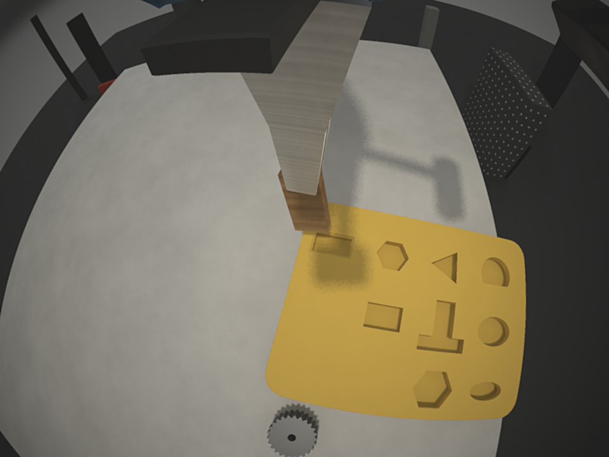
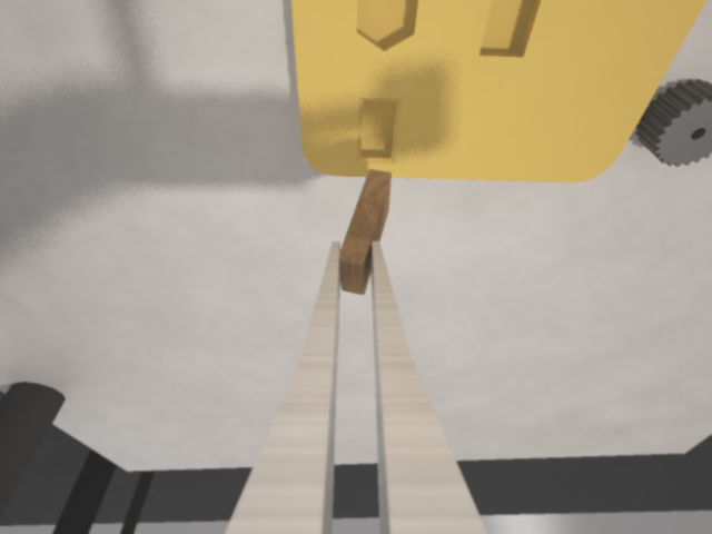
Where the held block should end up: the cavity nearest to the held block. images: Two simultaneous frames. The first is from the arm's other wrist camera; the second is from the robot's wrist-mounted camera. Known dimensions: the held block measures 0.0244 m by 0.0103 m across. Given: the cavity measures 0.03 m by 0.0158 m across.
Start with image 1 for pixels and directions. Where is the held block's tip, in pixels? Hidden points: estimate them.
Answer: (313,227)
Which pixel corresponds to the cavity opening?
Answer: (332,243)
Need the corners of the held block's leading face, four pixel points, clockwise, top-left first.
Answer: (299,222), (329,223), (327,232), (297,230)
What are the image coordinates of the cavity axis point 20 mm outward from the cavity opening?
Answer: (333,233)
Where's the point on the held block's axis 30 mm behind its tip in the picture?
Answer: (305,195)
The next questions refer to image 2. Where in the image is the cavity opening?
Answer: (378,132)
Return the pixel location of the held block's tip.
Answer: (380,189)
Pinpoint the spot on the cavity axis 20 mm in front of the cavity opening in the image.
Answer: (379,153)
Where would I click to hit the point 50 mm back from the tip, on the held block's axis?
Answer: (352,275)
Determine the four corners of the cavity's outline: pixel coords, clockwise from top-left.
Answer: (363,101), (397,102), (391,160), (360,159)
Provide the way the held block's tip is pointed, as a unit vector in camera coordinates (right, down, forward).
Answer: [0.26, -0.80, 0.54]
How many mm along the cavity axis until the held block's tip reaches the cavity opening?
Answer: 26.7 mm
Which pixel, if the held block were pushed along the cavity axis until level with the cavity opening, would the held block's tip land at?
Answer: (378,159)
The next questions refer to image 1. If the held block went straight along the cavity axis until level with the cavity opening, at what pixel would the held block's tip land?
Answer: (314,241)
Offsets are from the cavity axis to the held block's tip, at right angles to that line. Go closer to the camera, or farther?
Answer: Closer.
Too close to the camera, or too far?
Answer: Too far.
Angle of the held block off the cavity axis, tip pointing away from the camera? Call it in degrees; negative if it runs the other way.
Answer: -17
